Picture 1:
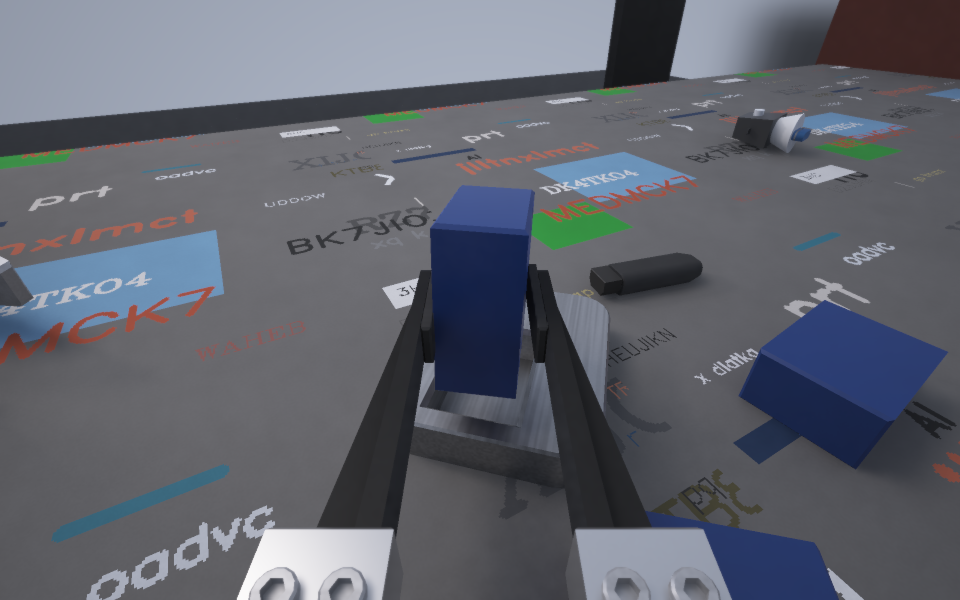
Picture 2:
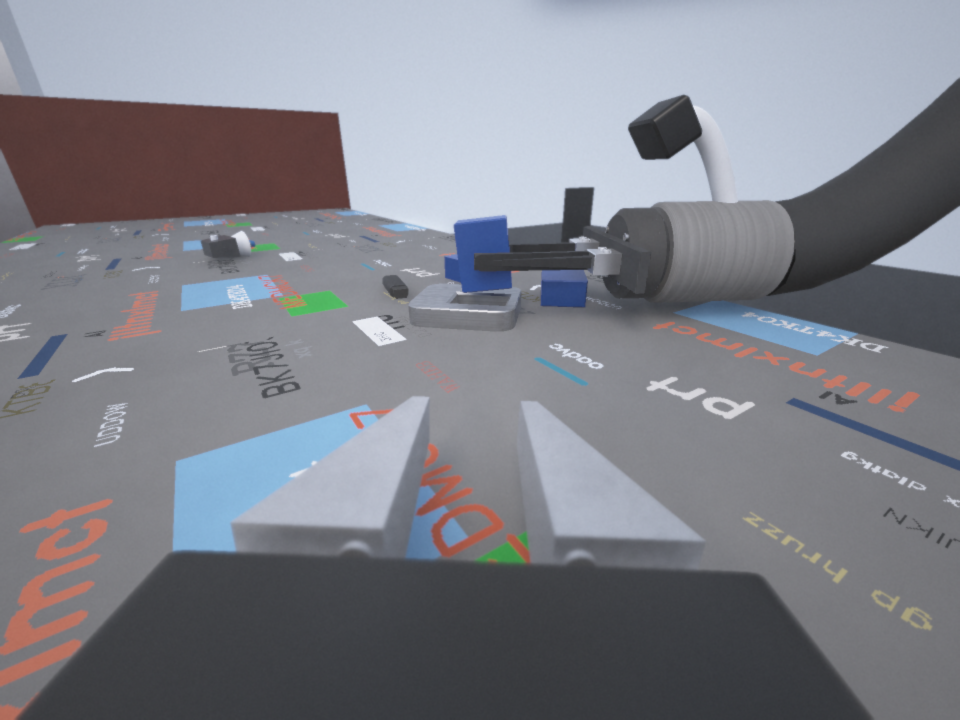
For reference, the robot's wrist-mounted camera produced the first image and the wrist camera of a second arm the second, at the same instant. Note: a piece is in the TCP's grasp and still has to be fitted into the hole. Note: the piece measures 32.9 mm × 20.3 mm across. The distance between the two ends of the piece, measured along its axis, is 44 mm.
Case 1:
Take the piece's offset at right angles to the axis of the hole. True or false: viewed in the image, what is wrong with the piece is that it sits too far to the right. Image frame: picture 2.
True
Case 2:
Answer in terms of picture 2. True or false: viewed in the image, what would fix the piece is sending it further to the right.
False
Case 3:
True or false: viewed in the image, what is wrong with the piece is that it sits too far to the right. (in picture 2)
True
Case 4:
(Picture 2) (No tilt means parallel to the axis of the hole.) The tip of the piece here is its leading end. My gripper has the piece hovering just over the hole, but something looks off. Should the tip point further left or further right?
Further left.
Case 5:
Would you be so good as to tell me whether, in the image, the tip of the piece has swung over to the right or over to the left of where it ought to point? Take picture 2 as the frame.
It has swung 6° over to the right.
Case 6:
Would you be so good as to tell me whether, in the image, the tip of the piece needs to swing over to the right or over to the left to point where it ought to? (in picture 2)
It needs to swing 6° over to the left.
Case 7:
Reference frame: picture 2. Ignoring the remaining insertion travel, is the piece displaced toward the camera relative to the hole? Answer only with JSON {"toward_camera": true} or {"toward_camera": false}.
{"toward_camera": true}
